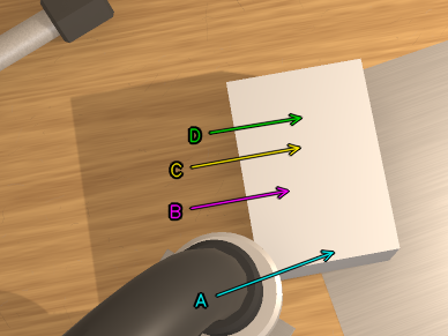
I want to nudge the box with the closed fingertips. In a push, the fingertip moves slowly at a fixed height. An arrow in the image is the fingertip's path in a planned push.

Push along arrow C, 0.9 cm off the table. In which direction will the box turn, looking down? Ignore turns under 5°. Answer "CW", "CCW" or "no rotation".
CW
